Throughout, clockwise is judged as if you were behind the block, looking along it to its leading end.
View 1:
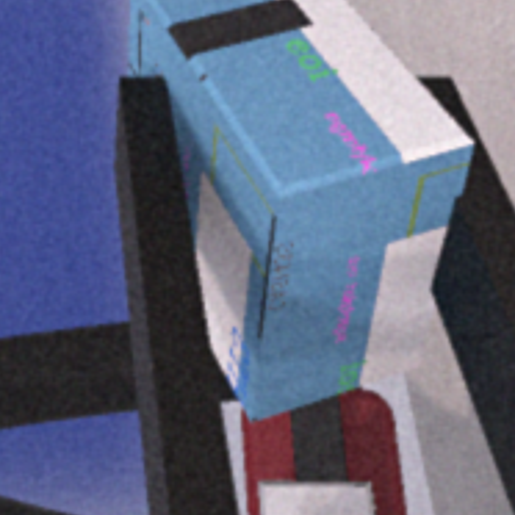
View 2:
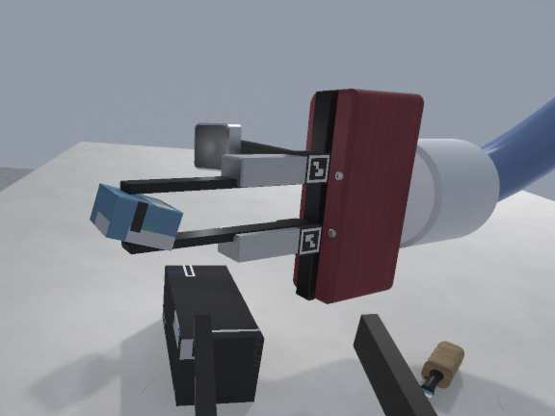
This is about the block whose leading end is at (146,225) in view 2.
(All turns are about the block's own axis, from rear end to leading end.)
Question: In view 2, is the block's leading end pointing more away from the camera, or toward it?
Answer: Toward
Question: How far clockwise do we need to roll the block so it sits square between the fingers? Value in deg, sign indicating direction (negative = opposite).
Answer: 17.6
